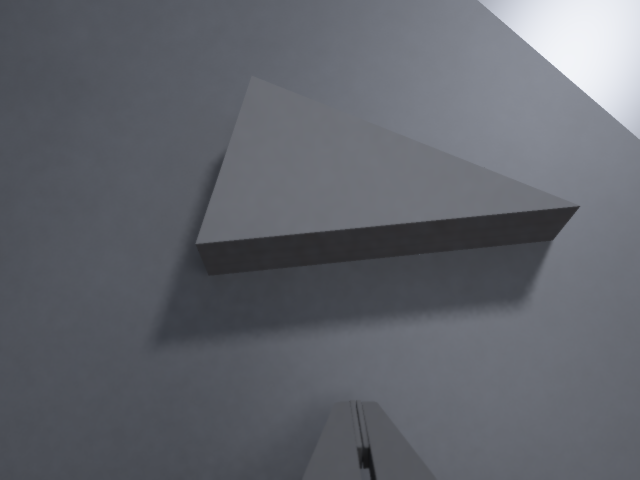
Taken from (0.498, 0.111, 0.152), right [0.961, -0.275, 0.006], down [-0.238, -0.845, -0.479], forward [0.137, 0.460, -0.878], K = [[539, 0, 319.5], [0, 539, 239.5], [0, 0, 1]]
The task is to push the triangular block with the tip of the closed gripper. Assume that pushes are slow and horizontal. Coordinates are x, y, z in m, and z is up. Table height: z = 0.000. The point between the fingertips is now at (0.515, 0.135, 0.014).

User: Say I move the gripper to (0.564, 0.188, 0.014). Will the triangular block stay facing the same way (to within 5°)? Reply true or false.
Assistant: false

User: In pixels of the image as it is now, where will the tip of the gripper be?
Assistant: (455, 193)

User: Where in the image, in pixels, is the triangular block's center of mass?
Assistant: (338, 188)

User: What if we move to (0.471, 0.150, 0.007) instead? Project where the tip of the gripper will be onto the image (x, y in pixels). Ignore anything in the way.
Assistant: (173, 404)

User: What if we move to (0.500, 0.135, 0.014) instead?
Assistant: (297, 426)
